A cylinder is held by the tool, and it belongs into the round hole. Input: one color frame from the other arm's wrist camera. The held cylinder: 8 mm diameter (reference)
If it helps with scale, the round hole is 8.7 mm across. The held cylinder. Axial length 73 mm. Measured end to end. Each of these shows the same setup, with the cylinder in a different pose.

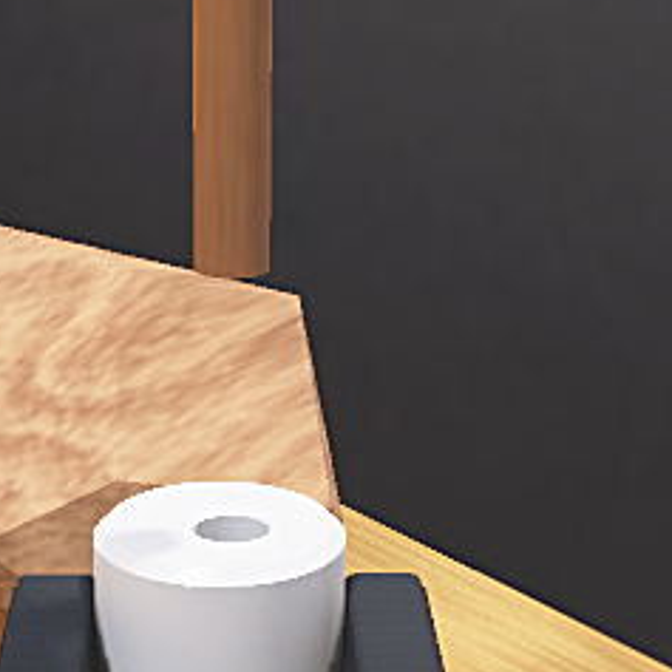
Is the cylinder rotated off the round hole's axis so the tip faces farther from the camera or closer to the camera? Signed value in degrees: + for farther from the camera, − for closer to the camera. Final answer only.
0
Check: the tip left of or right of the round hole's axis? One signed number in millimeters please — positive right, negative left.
0
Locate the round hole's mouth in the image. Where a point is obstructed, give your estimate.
[231, 526]
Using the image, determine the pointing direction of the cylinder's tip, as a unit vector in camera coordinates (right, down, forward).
[0.00, 0.94, 0.35]

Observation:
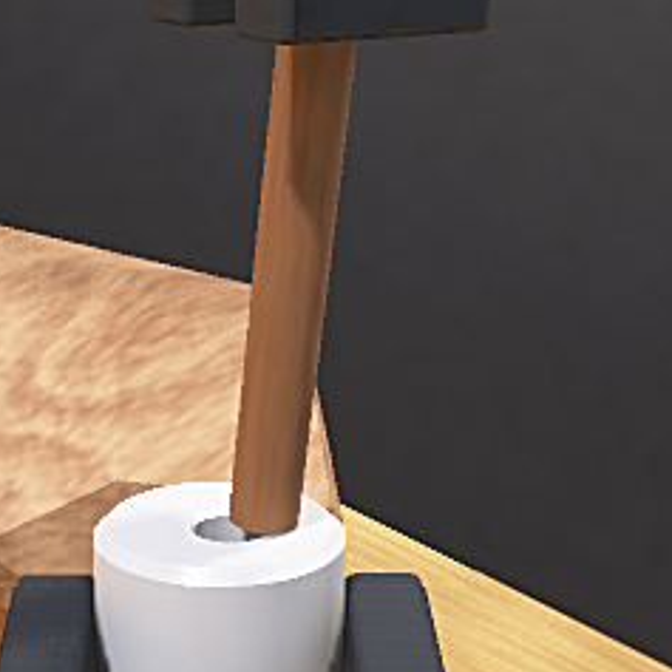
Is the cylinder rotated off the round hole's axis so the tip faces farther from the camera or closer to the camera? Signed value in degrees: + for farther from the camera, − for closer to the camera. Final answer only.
3
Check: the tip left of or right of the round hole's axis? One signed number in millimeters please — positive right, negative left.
4
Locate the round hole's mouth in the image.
[231, 526]
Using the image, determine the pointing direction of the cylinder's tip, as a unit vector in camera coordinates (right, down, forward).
[-0.09, 0.92, 0.39]

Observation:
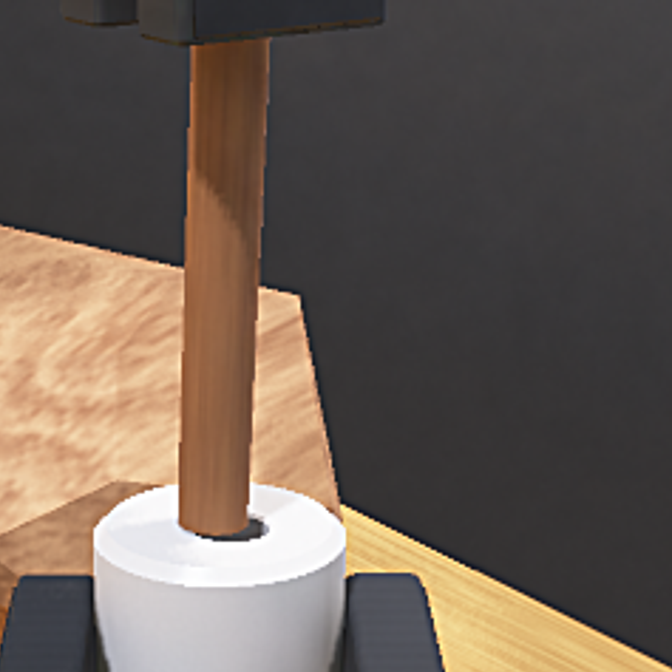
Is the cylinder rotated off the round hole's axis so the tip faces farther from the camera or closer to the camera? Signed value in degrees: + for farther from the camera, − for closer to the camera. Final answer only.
-1
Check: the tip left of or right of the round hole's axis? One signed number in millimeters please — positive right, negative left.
-2
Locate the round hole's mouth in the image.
[231, 526]
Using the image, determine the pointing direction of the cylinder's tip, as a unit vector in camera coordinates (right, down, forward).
[-0.04, 0.95, 0.32]

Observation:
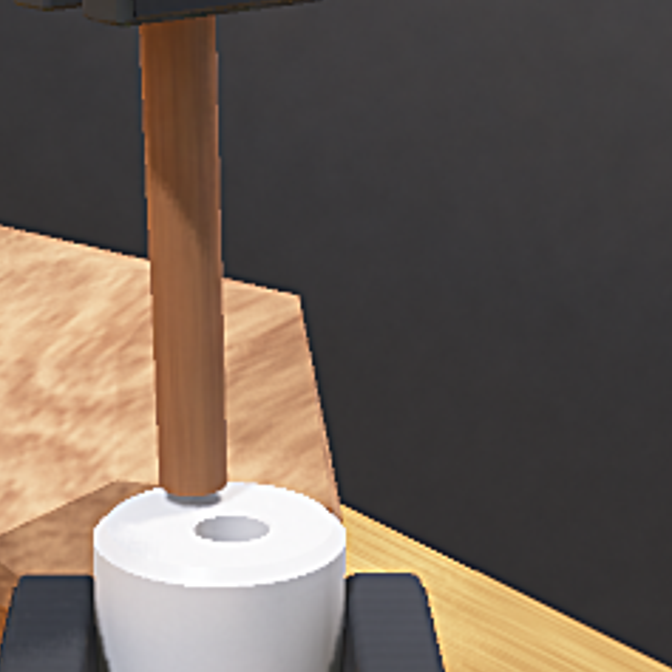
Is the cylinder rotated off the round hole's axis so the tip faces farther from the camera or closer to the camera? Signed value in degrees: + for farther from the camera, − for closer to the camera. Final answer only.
2
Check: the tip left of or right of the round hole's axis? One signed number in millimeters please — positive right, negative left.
-4
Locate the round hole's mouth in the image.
[231, 526]
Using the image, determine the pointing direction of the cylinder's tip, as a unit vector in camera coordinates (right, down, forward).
[0.03, 0.92, 0.38]

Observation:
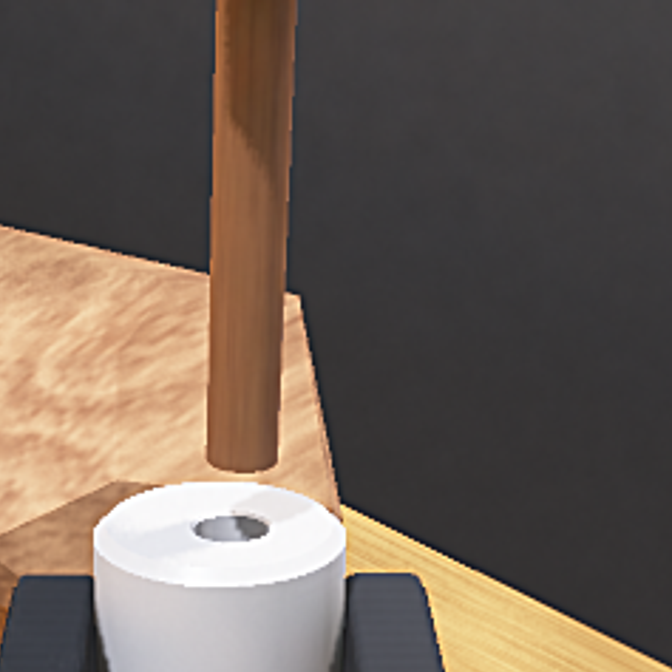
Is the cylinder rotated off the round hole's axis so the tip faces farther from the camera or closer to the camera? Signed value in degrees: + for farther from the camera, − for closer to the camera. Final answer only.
3
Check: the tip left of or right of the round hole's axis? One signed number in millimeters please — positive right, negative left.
1
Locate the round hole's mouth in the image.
[231, 526]
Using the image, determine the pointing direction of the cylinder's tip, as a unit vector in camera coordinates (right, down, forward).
[-0.03, 0.92, 0.39]

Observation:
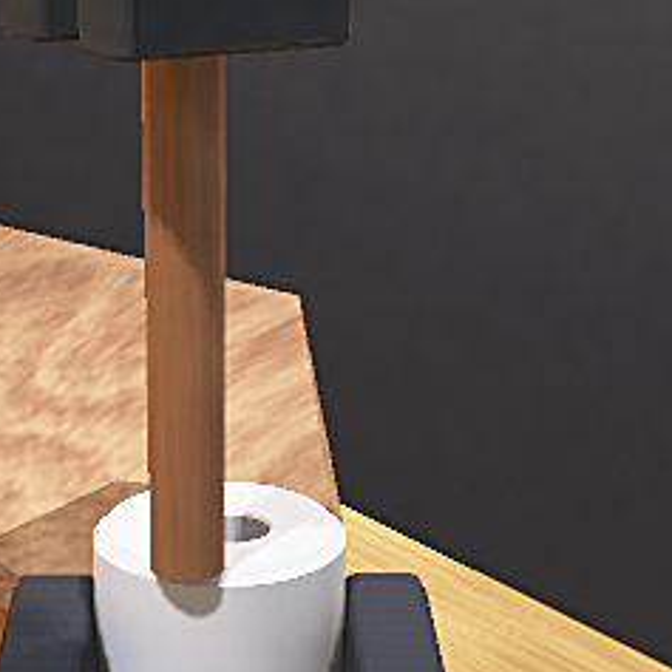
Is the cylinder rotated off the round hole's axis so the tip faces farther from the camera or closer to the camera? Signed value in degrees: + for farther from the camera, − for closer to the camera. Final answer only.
0
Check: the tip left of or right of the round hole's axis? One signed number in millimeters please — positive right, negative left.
-5
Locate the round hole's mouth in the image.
[231, 526]
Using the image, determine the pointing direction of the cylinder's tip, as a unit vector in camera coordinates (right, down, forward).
[0.00, 0.94, 0.35]

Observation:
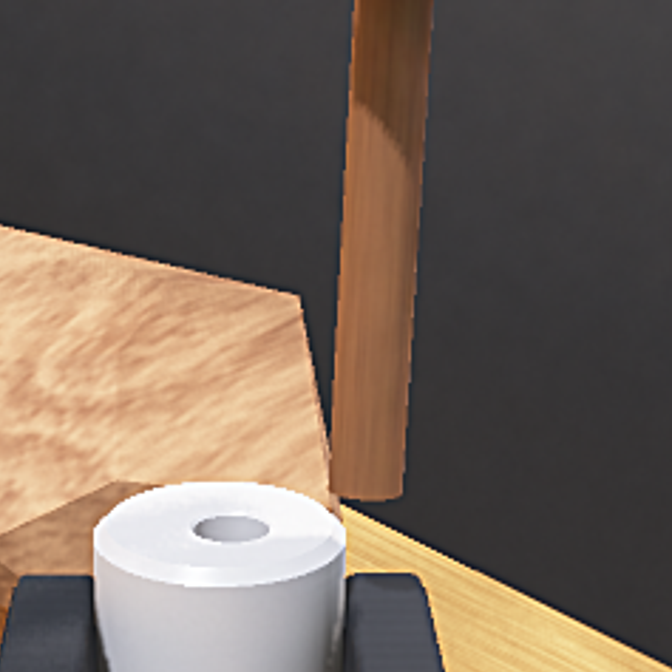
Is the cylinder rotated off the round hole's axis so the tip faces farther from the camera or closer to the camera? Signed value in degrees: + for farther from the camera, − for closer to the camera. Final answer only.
-7
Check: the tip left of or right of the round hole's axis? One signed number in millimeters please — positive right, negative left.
15
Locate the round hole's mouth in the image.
[231, 526]
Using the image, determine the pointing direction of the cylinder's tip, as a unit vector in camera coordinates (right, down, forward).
[-0.04, 0.97, 0.23]

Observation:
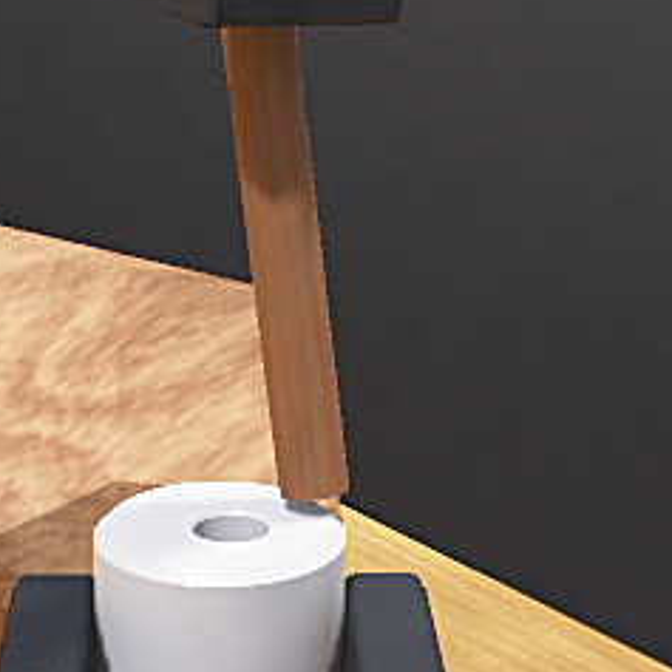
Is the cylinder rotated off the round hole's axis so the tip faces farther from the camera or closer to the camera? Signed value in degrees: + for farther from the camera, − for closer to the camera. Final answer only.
-6
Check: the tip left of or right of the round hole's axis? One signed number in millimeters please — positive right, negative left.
9
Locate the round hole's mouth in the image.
[231, 526]
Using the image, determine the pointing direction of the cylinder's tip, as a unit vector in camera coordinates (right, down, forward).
[0.13, 0.96, 0.25]
